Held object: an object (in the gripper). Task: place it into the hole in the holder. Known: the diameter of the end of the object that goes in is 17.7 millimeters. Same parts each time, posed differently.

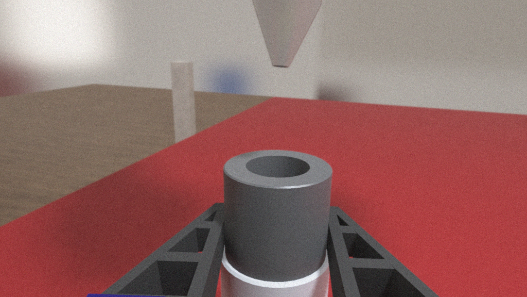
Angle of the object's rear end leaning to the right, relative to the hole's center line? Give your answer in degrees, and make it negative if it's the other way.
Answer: 4
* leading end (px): (280, 66)

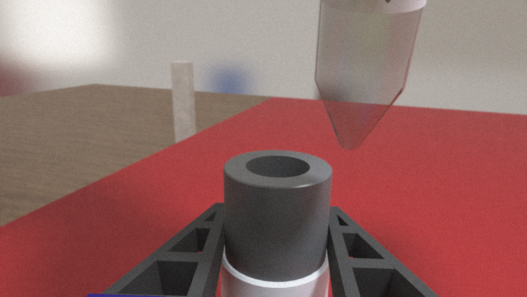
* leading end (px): (349, 144)
